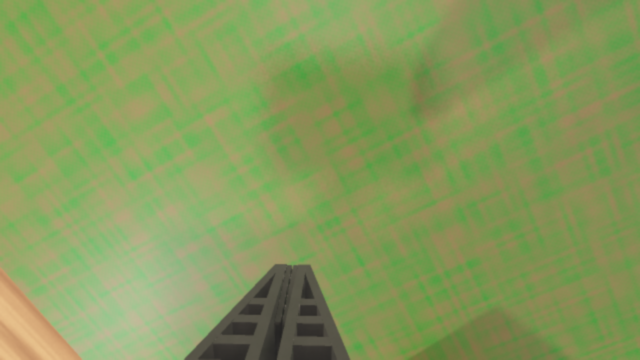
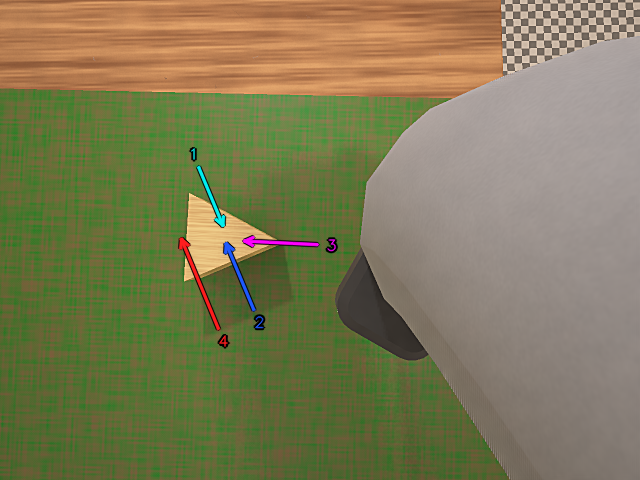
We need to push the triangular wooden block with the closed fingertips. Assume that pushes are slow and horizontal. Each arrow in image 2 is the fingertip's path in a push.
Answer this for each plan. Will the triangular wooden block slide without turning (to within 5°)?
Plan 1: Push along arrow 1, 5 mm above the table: No.
